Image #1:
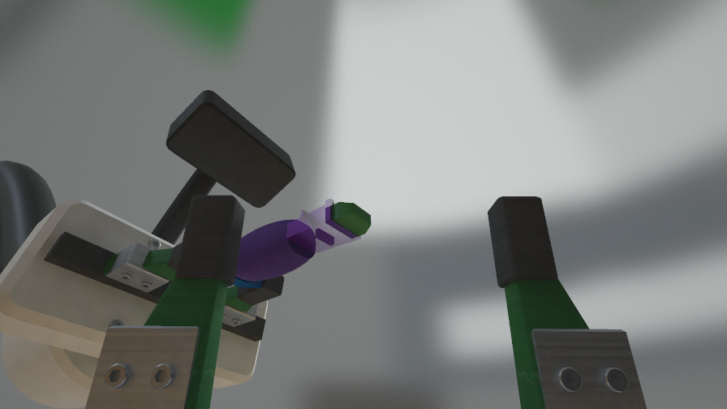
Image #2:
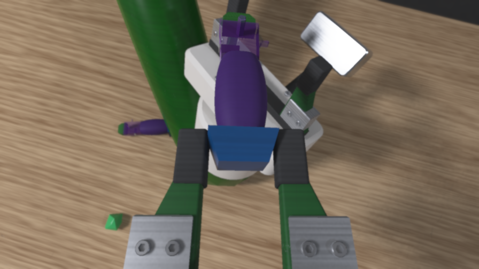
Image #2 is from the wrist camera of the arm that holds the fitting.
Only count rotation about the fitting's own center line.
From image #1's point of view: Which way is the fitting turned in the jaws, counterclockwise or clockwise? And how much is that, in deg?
Counterclockwise, 7°

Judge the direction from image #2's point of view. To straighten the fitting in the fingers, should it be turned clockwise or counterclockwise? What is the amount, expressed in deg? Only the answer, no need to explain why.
Counterclockwise, 7°

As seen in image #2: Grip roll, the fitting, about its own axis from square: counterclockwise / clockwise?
Clockwise

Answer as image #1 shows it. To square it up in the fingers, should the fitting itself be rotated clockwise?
Yes
